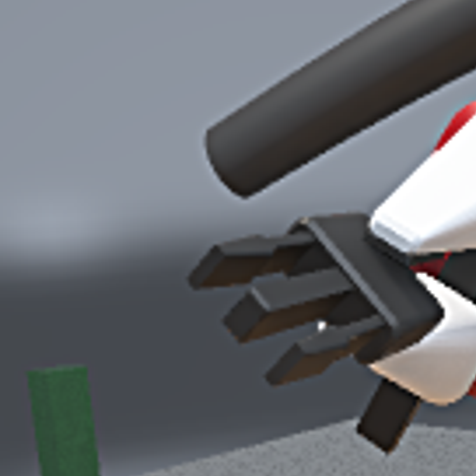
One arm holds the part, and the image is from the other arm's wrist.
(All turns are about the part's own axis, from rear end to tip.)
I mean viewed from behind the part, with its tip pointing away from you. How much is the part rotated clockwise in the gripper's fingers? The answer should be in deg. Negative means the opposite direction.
-18
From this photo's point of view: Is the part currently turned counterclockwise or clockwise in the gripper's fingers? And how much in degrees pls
18 degrees clockwise
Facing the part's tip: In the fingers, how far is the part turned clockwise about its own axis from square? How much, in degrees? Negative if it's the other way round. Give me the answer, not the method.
18
